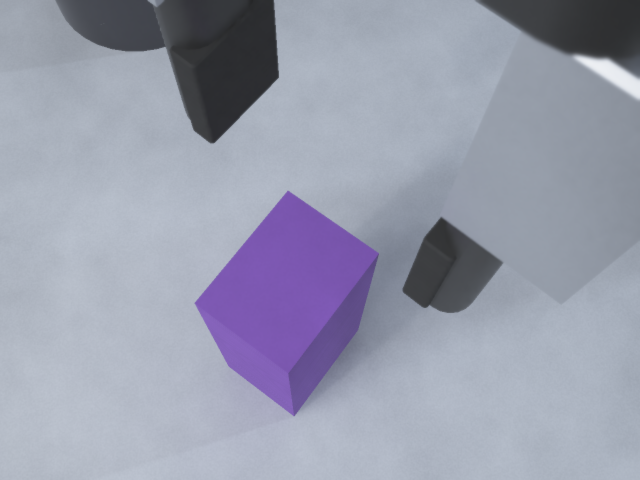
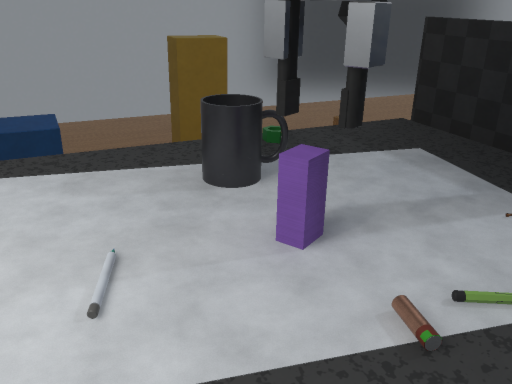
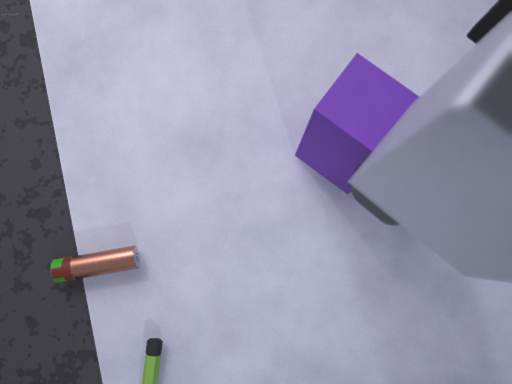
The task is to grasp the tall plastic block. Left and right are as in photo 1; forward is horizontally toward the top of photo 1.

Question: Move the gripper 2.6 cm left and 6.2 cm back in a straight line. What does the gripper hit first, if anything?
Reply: Nothing
